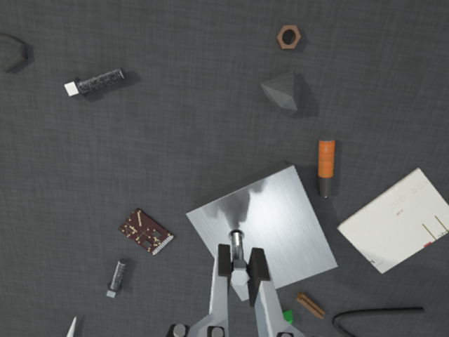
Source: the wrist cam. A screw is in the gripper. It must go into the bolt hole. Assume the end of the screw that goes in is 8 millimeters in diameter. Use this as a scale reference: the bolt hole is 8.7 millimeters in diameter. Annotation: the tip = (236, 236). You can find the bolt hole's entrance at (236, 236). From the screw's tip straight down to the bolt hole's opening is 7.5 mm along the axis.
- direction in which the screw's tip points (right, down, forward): [0.02, -0.35, 0.94]
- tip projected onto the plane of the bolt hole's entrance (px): (236, 230)
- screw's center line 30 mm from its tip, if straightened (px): (238, 266)
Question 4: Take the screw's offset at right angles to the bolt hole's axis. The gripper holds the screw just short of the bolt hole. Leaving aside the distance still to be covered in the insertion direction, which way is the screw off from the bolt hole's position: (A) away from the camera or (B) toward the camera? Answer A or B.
B
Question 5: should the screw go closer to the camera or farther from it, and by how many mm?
farther from the camera, 4.7 mm
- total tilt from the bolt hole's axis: 0°
